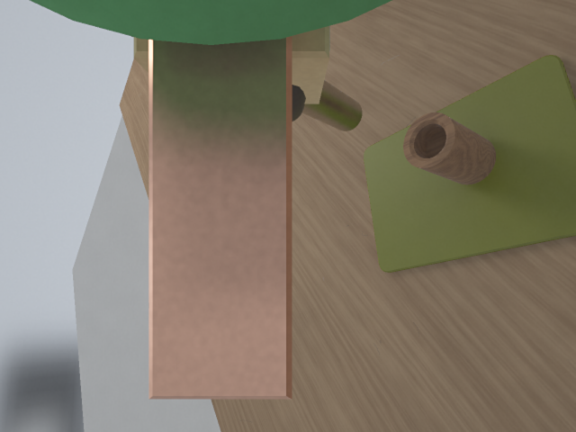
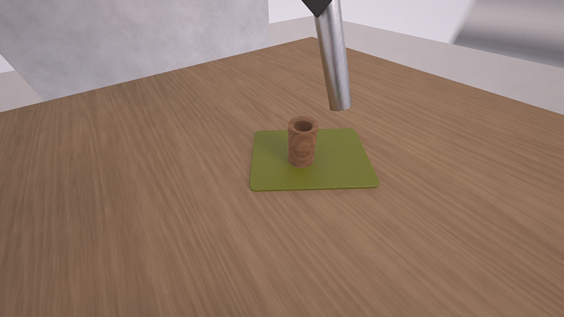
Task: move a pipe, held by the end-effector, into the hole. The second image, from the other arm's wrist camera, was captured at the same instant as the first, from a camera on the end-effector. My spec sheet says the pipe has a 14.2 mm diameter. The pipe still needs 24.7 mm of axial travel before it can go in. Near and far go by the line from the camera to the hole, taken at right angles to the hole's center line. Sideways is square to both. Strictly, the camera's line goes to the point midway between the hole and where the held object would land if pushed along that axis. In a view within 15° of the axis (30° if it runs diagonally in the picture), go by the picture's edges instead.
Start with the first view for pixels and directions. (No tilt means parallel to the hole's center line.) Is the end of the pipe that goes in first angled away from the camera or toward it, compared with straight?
away

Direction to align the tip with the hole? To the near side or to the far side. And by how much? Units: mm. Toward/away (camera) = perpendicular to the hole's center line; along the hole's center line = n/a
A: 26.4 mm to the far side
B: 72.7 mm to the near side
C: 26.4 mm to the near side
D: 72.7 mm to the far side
C
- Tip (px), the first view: (347, 115)
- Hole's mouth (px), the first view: (427, 140)
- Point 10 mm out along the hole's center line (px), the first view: (414, 134)
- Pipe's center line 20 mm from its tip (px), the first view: (326, 104)
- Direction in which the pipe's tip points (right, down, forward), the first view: [0.53, 0.00, 0.85]
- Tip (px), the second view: (340, 106)
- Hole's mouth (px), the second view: (303, 124)
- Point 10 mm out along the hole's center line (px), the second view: (304, 113)
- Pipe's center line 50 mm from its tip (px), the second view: (328, 18)
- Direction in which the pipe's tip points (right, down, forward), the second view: [0.29, 0.80, 0.52]
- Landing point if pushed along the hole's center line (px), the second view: (334, 135)
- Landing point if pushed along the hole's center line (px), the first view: (381, 130)
